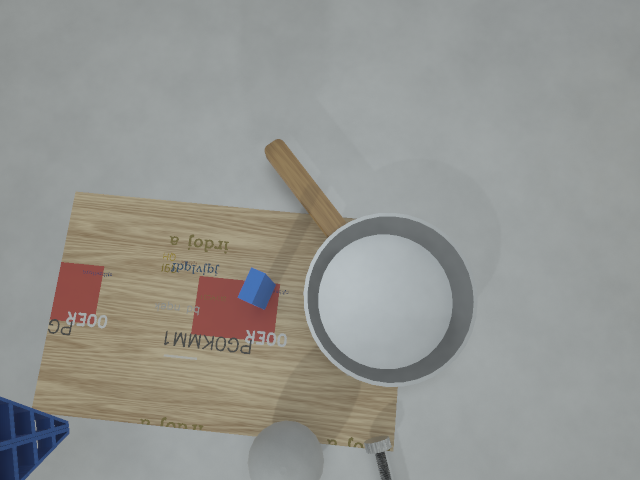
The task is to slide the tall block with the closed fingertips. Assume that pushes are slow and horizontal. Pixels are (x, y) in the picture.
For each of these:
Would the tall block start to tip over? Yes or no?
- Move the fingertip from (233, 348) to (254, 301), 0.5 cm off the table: No
